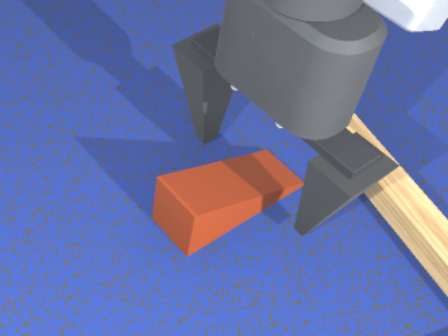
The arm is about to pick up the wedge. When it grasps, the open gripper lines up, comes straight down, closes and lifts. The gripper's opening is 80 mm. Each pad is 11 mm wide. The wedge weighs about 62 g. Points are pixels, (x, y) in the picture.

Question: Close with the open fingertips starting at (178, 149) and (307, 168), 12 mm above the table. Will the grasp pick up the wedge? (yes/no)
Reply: no
